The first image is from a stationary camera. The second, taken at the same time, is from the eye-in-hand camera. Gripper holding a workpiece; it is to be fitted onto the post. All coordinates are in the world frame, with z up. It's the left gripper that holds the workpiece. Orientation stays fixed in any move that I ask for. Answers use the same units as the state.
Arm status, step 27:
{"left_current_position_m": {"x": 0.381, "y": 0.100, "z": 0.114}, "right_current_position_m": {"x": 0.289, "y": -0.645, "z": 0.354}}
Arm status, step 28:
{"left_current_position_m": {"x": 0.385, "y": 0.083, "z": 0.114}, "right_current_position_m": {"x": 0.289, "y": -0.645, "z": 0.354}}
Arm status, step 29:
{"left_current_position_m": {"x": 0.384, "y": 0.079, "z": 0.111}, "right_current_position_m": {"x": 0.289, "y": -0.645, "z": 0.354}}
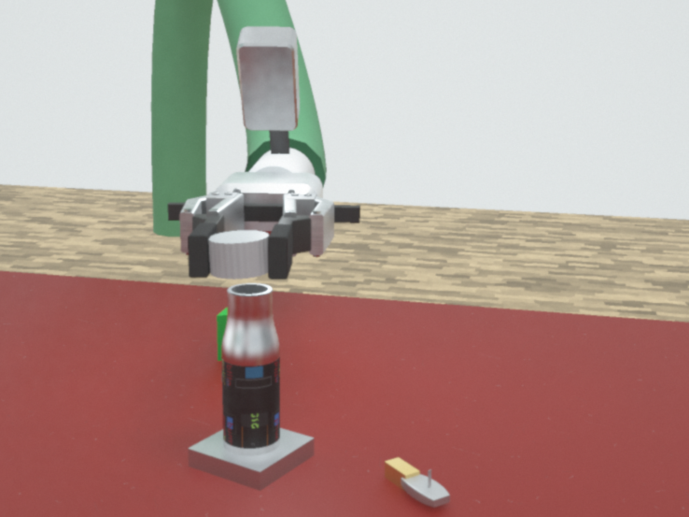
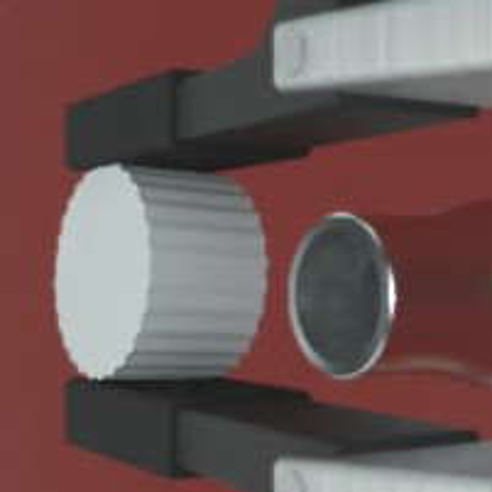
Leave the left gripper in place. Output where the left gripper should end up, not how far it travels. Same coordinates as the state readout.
{"x": 0.384, "y": 0.079, "z": 0.111}
